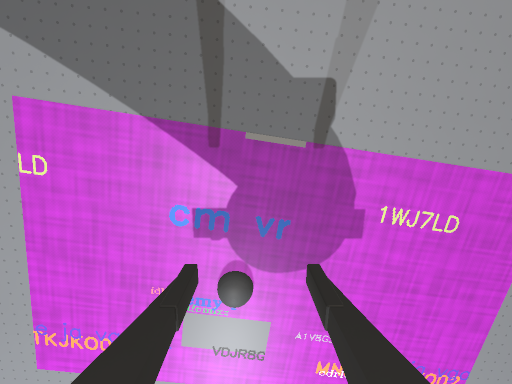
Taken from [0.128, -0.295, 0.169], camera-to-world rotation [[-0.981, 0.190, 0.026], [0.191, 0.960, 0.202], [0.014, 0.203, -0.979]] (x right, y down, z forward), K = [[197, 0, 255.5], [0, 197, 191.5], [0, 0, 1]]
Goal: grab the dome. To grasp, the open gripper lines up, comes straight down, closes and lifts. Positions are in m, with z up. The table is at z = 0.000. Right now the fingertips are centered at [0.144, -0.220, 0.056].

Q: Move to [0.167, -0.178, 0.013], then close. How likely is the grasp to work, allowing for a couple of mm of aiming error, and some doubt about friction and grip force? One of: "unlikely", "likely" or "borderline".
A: unlikely

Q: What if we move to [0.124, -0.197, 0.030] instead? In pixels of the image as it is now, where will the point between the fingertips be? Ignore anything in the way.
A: [283, 274]

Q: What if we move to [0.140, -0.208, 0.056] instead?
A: [261, 288]

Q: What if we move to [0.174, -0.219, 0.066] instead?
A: [203, 293]

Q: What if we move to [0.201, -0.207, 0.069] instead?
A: [161, 322]

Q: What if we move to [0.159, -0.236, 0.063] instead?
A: [222, 260]

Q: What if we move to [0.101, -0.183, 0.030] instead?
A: [314, 284]

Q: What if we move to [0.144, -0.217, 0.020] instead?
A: [253, 250]
